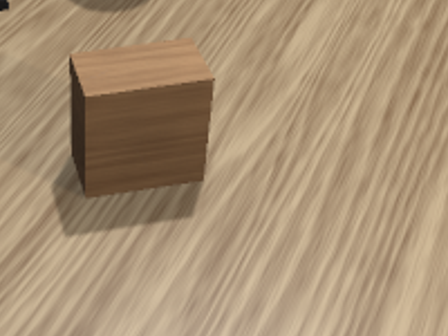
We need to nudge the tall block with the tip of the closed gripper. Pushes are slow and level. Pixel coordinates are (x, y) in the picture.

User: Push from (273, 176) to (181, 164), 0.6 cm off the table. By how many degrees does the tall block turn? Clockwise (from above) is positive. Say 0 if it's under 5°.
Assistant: 0
